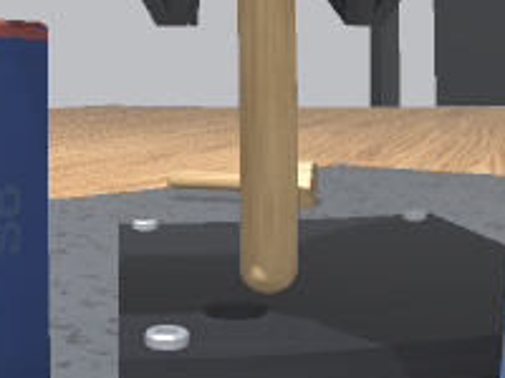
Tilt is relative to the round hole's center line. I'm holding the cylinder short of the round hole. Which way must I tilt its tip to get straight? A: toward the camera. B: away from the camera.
B

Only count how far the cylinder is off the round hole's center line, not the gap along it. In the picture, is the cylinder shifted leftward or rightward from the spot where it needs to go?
It's shifted rightward.

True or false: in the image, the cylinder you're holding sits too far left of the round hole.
False
